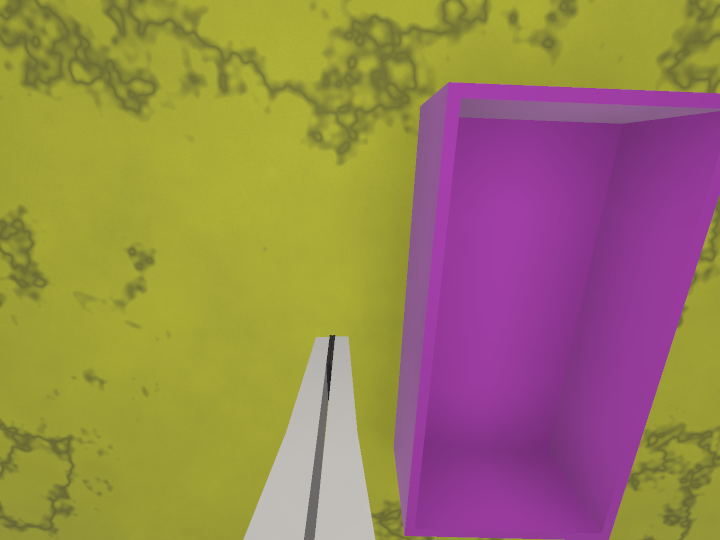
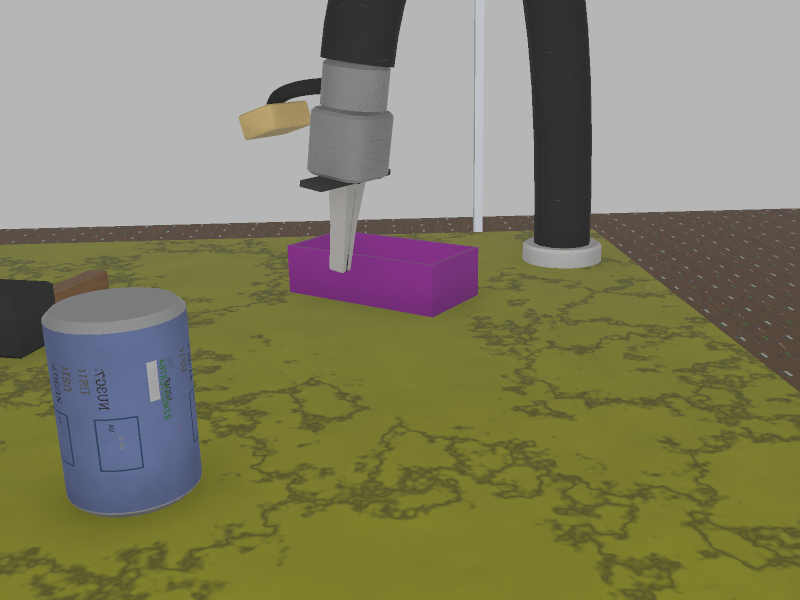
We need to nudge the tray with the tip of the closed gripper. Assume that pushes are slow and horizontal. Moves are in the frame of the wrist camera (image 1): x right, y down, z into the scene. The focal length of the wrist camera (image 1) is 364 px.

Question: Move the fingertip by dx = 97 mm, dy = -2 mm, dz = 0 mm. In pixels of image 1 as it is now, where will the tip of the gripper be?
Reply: [592, 346]

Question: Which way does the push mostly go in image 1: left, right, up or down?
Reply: right

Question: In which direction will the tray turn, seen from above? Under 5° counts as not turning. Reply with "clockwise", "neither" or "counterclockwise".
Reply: neither

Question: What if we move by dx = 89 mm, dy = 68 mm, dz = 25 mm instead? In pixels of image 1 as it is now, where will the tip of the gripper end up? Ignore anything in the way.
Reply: [536, 490]

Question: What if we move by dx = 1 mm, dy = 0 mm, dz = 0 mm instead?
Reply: [336, 351]

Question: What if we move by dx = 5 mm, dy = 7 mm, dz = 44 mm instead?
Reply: [349, 344]

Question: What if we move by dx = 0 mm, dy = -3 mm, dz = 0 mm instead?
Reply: [333, 342]

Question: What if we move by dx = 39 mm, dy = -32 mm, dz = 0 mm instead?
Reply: [436, 266]

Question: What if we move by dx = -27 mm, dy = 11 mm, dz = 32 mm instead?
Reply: [280, 360]
